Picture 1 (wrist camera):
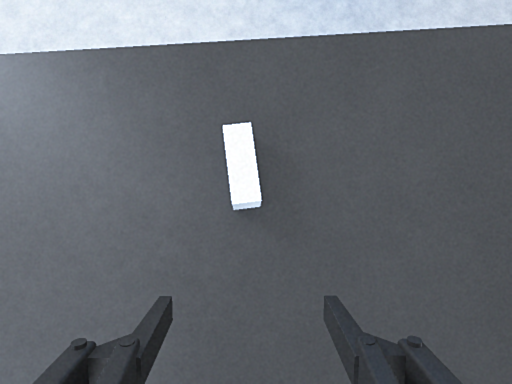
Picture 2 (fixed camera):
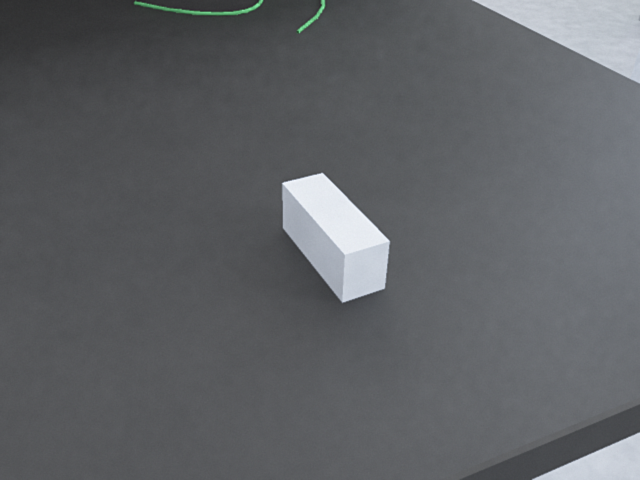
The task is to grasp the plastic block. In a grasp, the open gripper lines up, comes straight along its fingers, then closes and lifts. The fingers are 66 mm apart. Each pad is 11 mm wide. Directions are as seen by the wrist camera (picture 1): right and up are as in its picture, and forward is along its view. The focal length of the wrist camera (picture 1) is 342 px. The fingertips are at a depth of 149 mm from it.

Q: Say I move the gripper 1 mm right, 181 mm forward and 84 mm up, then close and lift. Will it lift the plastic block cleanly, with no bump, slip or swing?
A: Yes

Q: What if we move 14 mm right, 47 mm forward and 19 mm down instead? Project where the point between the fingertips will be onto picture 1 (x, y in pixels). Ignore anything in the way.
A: [274, 313]

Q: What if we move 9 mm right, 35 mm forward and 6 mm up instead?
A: [266, 276]
